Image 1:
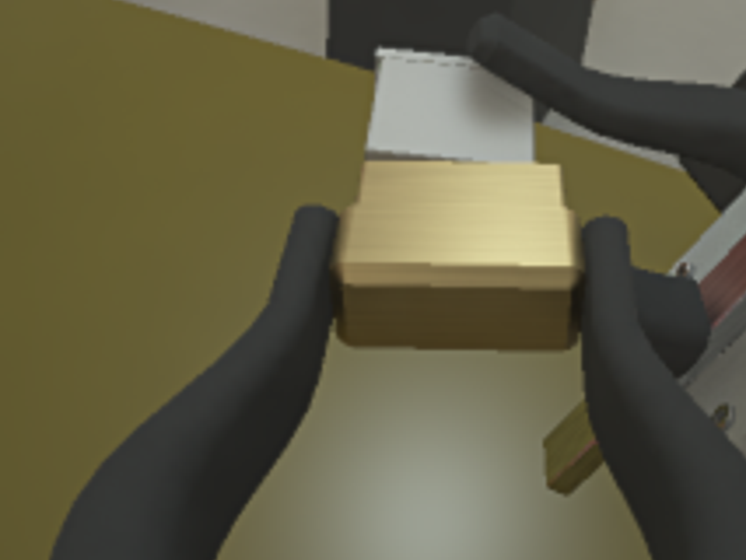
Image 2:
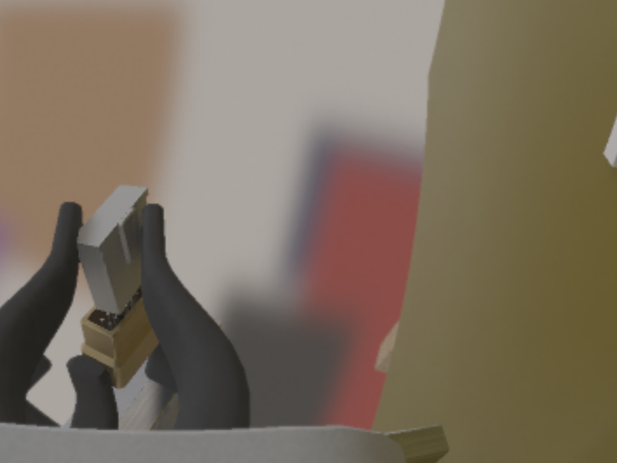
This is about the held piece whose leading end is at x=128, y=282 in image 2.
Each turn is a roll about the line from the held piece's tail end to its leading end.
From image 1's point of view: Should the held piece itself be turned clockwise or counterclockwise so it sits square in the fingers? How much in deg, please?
clockwise, 27 degrees
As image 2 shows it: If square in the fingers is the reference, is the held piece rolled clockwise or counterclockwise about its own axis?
clockwise
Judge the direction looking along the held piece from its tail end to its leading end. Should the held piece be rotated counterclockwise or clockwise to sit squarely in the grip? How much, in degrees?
counterclockwise, 27 degrees
